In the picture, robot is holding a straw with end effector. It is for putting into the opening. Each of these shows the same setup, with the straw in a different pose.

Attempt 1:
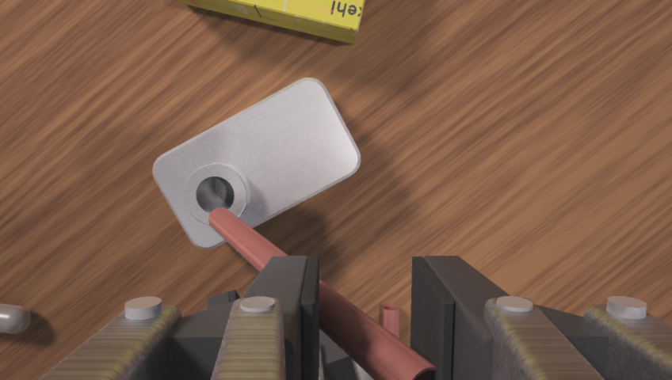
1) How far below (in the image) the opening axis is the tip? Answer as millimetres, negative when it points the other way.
6.3
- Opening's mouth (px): [215, 195]
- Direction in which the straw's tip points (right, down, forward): [-0.50, -0.20, 0.84]

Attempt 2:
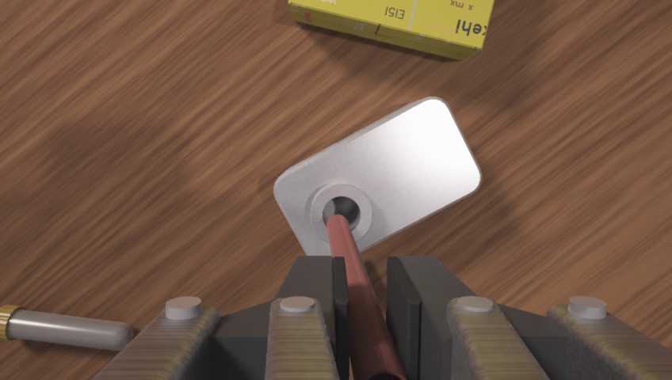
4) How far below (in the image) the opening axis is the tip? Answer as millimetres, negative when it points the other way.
3.4
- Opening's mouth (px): [341, 215]
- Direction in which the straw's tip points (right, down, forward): [-0.06, -0.16, 0.98]

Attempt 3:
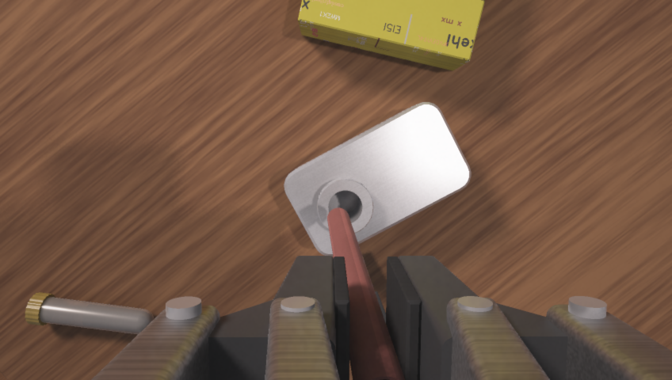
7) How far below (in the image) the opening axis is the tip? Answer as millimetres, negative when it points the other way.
0.9
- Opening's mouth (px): [345, 207]
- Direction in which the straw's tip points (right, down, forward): [-0.06, -0.19, 0.98]

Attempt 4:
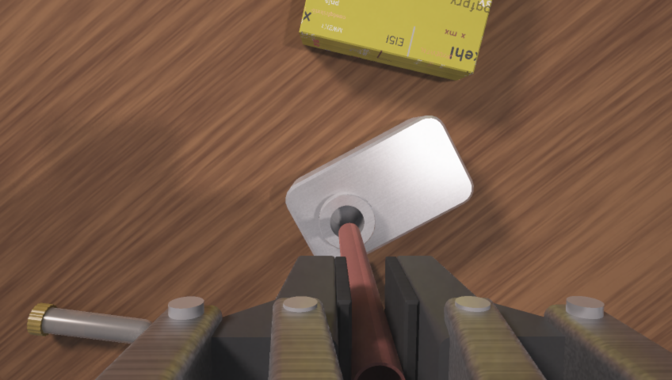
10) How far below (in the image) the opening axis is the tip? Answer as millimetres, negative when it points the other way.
0.0
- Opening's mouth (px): [347, 222]
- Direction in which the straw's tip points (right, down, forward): [-0.01, -0.12, 0.99]

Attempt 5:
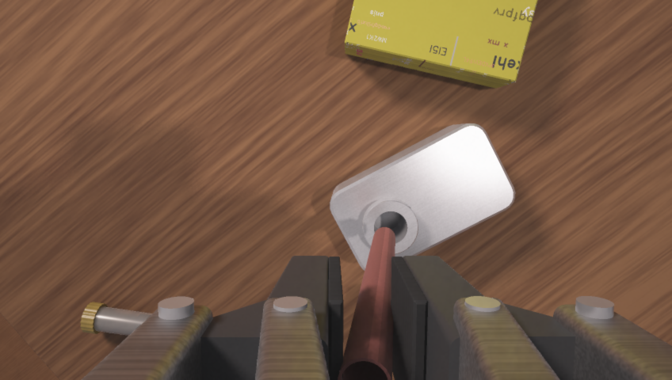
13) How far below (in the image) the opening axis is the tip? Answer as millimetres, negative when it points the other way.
-1.7
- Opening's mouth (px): [390, 227]
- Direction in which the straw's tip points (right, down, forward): [0.13, -0.10, 0.99]

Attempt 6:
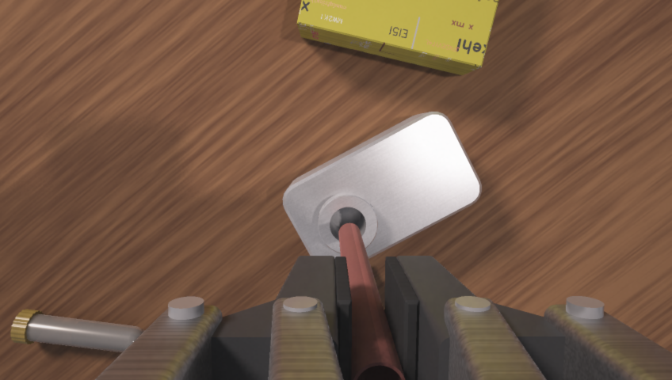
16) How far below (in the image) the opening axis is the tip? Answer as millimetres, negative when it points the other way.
1.2
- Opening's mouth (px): [347, 225]
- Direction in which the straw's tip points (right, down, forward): [-0.01, -0.12, 0.99]

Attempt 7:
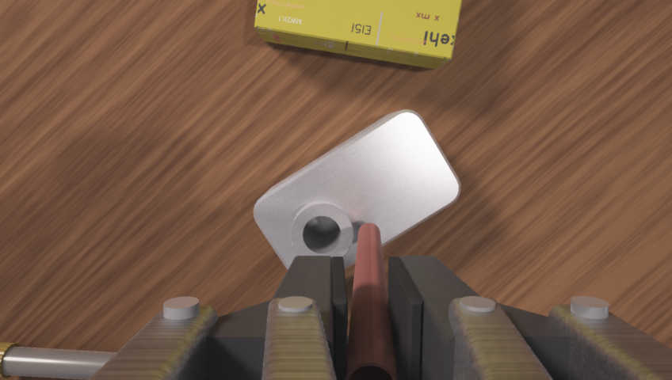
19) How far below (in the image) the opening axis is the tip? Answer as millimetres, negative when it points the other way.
-0.9
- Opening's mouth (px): [321, 234]
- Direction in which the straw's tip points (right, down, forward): [0.07, -0.12, 0.99]
